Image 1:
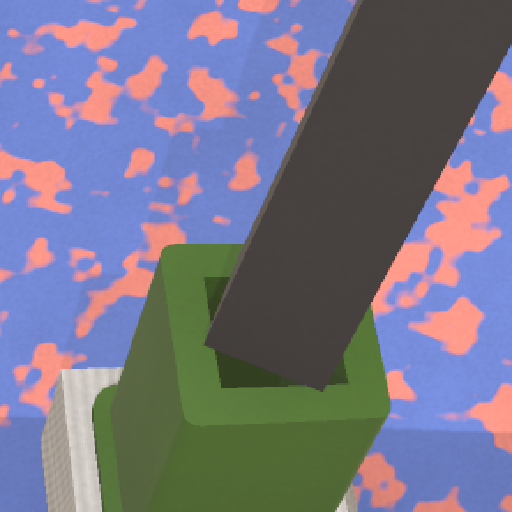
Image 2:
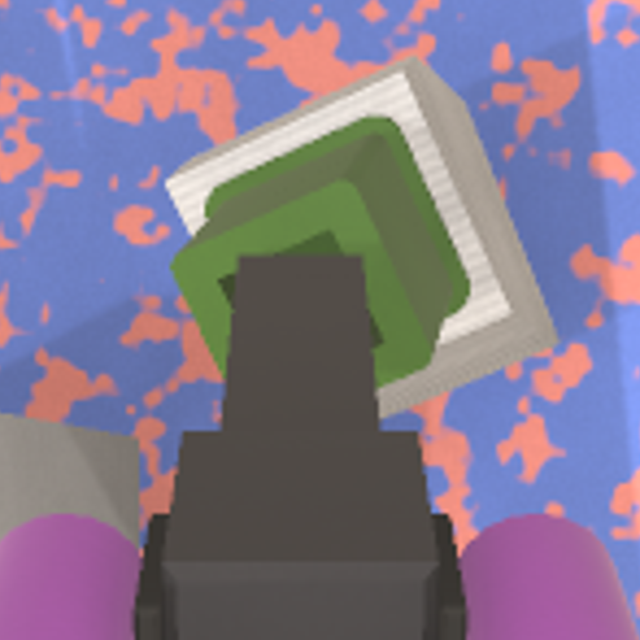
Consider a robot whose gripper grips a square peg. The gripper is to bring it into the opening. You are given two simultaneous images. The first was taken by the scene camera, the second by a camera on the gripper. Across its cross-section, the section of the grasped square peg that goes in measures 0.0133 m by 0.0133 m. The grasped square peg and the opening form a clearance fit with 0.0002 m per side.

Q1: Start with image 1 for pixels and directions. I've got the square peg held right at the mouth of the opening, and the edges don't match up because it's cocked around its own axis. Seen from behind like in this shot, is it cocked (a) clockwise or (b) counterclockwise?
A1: a
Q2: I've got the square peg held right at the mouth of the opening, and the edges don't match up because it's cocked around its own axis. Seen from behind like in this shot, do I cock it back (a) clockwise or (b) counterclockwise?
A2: b
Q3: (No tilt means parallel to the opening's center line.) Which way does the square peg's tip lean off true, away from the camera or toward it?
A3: Toward
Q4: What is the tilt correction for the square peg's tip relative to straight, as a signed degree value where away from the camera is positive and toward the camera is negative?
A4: +7.6°
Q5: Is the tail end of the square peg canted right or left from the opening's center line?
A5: Right
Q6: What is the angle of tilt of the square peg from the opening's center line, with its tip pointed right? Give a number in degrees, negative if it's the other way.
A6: -2.2
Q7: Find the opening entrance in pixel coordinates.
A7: [276, 330]
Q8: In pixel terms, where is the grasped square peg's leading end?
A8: [279, 323]
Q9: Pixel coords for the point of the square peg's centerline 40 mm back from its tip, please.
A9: [408, 66]
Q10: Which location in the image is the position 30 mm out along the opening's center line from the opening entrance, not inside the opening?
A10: [345, 167]
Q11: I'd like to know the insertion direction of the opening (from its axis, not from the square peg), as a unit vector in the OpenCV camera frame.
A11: [-0.36, 0.57, 0.74]
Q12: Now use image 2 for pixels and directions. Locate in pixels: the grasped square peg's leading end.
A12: [300, 314]
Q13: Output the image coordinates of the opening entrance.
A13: [301, 311]
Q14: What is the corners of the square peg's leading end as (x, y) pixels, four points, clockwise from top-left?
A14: [238, 254], [362, 254], [361, 374], [239, 374]
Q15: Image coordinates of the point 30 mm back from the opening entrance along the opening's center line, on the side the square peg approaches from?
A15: [260, 381]
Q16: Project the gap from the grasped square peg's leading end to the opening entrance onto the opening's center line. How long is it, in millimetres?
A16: 1.3 mm
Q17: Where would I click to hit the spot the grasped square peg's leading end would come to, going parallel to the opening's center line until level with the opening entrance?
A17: [301, 312]
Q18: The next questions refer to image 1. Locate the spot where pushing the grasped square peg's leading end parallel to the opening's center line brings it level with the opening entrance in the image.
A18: [276, 330]
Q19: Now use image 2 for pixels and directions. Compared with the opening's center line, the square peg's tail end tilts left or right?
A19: Right
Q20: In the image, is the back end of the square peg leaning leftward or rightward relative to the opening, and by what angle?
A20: Rightward, 7.5°
